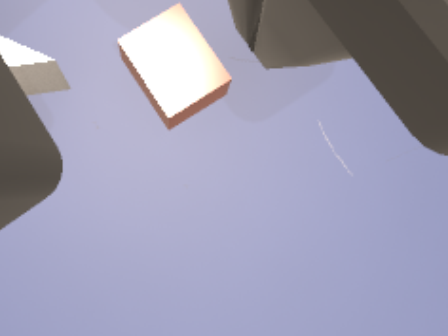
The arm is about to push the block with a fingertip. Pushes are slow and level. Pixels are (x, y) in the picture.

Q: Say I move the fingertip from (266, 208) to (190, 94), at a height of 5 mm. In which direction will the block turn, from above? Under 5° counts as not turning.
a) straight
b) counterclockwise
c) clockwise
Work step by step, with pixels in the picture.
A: In the picture, it goes mostly up.
The center of mass is at (173, 68).
The push's line passes through the center of mass.
Pushing up, through the center of mass, slides it with almost no turn.
Answer: a
